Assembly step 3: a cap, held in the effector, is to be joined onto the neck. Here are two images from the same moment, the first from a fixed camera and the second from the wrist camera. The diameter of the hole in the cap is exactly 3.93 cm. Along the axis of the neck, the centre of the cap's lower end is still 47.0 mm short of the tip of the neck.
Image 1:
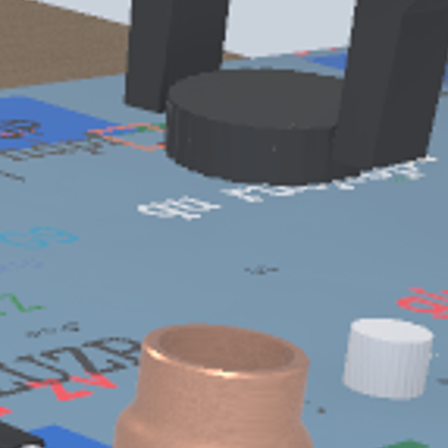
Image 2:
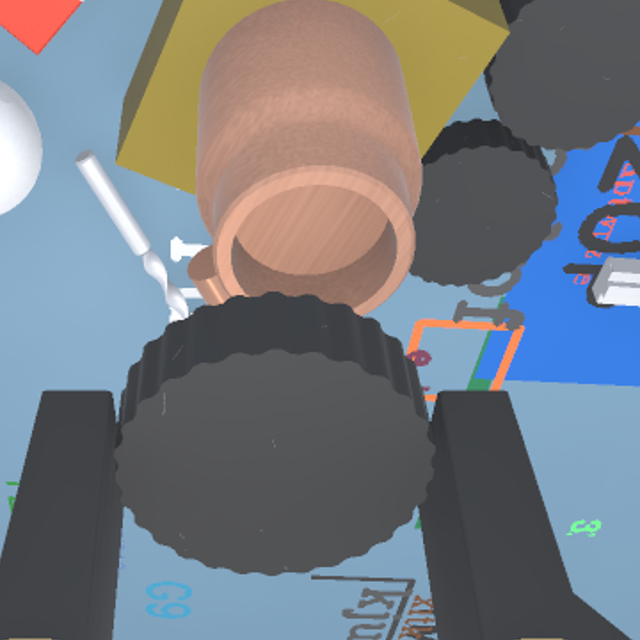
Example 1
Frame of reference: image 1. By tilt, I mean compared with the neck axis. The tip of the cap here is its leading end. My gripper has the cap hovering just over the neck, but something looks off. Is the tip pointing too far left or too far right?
Too far right.

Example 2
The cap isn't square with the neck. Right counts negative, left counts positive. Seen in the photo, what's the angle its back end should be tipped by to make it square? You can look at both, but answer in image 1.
-3°

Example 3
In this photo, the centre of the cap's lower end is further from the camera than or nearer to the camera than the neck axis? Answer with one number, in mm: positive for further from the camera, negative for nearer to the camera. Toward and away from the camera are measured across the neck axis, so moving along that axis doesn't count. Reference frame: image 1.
-11.5

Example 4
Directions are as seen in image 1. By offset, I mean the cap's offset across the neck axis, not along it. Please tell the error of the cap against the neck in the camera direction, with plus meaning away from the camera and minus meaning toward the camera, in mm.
-11.5 mm

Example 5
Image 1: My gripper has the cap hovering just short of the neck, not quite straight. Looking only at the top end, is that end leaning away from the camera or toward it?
Toward the camera.

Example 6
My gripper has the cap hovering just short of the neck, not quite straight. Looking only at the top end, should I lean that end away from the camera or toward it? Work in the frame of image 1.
Away from the camera.
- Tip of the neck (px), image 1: x=226, y=348
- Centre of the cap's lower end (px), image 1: x=269, y=153
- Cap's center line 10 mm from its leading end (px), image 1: x=273, y=107
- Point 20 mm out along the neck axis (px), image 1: x=238, y=261
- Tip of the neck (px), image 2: x=313, y=256
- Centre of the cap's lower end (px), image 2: x=271, y=417
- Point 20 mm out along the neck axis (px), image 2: x=319, y=330
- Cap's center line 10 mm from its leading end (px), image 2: x=273, y=465
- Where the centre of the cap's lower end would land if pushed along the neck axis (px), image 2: x=264, y=222
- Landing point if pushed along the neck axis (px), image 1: x=239, y=365
